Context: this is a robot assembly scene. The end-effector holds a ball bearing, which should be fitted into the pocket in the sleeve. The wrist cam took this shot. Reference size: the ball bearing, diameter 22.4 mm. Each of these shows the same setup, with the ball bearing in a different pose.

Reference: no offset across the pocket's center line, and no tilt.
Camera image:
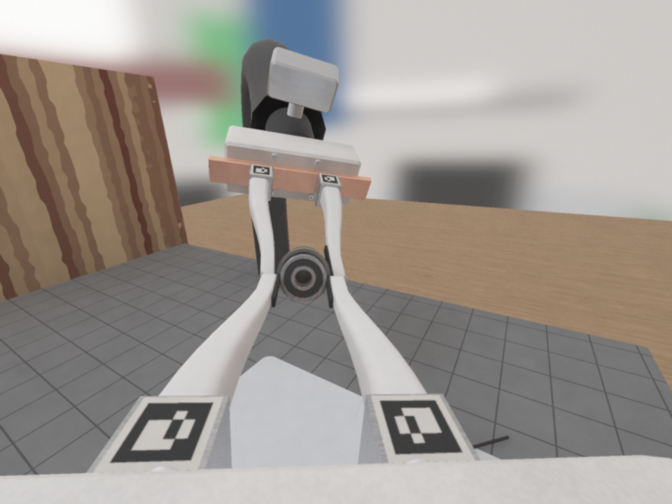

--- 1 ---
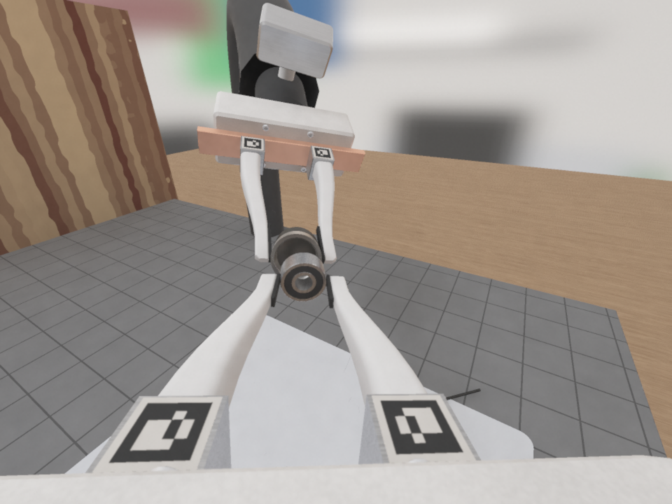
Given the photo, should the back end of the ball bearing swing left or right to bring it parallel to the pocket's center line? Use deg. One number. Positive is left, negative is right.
2
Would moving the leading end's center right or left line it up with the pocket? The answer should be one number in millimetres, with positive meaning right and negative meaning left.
-3.1
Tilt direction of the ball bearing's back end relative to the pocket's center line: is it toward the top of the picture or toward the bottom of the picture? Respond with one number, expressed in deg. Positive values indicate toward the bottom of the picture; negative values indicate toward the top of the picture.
15
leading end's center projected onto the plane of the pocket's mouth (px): (302, 265)
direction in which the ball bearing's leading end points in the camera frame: [-0.15, -0.45, 0.88]

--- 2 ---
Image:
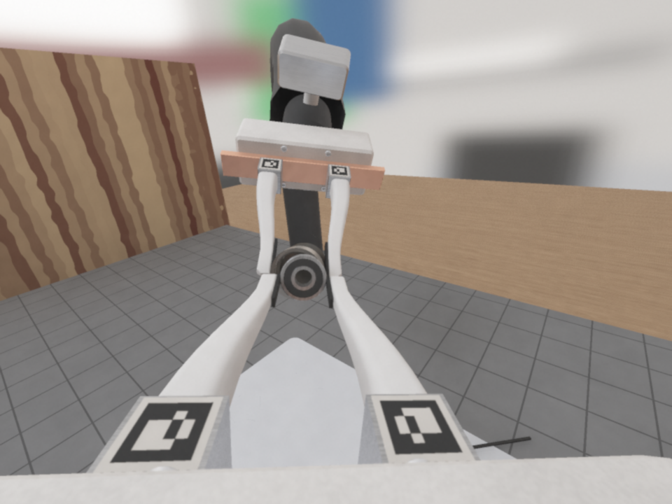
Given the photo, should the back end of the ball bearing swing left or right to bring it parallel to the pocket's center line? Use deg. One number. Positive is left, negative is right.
8
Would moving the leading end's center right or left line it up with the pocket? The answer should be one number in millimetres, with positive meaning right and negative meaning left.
-4.5
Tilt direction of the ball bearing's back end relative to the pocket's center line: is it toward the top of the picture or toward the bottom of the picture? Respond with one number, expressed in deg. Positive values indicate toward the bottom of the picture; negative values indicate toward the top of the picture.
-4
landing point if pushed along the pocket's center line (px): (304, 273)
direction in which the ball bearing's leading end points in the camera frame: [-0.10, -0.05, 0.99]

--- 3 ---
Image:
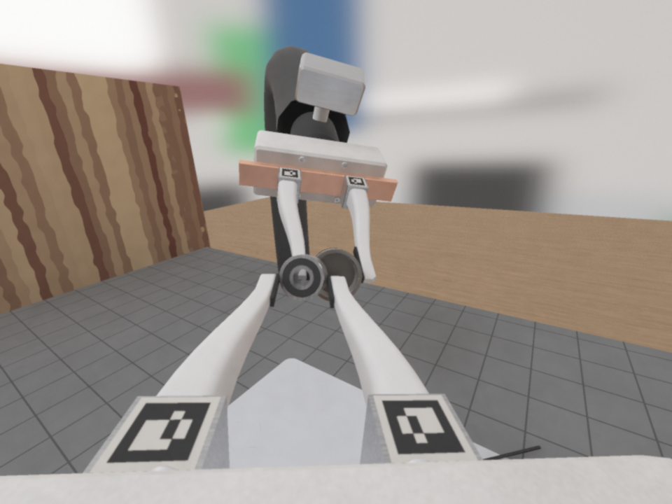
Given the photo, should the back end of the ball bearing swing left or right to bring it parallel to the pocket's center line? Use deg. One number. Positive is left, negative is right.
-10
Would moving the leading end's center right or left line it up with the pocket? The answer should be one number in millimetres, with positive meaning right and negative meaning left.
15.3
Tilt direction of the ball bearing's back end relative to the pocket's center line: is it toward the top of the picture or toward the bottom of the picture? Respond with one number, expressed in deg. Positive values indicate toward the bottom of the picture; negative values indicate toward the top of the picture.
-2
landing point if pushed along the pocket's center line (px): (306, 275)
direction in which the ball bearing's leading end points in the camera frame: [0.12, 0.01, 0.99]

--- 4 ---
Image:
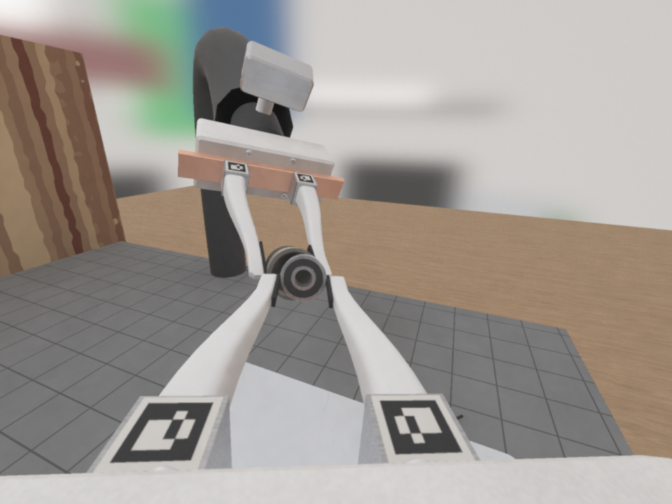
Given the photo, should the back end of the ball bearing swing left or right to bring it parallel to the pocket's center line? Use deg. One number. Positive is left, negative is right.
-10
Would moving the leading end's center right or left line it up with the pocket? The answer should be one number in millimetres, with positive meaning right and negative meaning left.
-3.9
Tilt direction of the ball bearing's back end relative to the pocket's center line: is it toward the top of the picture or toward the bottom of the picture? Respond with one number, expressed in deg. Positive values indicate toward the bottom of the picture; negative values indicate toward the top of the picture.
-1
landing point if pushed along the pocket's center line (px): (301, 274)
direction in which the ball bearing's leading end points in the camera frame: [-0.10, -0.05, 0.99]

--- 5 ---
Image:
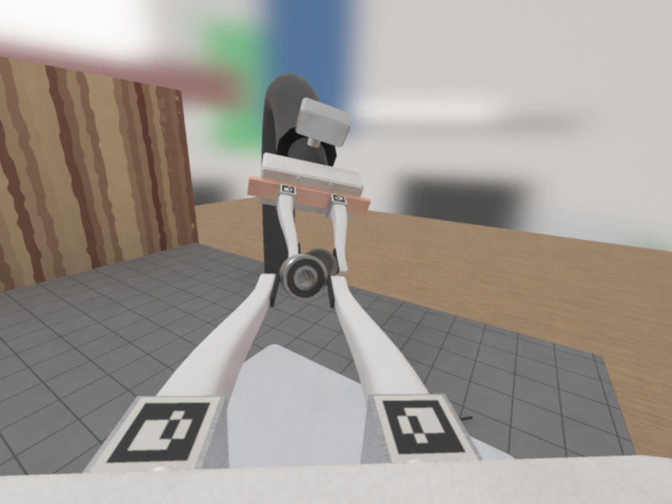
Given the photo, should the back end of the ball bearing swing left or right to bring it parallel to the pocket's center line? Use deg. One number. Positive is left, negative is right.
15
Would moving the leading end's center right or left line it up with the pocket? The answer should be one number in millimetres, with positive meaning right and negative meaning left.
13.1
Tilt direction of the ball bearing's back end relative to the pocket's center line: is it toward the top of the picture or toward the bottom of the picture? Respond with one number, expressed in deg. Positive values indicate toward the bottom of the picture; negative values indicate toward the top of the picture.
1
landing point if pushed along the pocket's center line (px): (301, 265)
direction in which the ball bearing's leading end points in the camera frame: [-0.36, -0.04, 0.93]

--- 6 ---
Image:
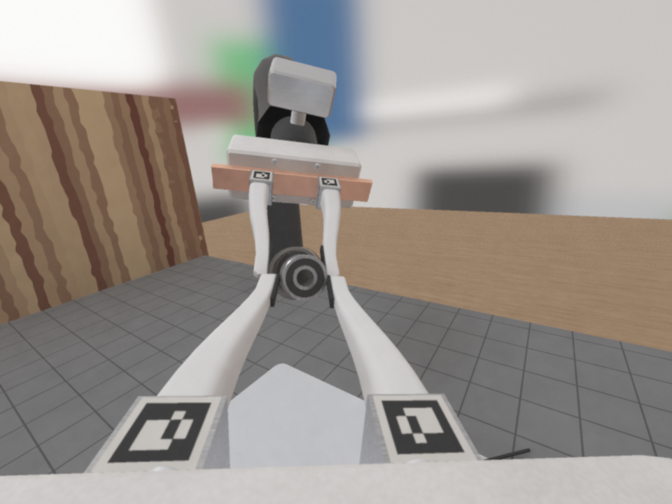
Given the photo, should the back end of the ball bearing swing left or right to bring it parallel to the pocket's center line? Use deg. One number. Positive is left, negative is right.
15
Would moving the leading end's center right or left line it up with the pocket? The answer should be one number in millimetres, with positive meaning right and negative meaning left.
-3.4
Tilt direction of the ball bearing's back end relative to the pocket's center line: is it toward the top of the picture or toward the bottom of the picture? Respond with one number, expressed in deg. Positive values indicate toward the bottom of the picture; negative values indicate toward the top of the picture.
0
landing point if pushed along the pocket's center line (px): (301, 275)
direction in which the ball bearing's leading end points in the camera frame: [-0.30, -0.01, 0.96]

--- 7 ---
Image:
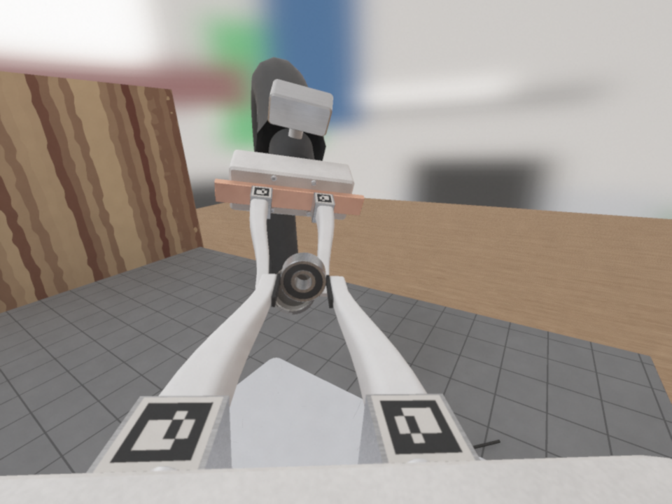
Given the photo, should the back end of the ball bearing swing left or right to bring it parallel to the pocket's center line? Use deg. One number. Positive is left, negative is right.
1
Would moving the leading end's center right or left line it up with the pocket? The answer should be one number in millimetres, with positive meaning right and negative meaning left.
-8.1
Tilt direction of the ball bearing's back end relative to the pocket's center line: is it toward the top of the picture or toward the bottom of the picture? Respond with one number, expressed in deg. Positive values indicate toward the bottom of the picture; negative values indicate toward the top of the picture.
18
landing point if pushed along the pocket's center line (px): (306, 267)
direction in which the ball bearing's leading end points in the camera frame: [-0.06, -0.36, 0.93]
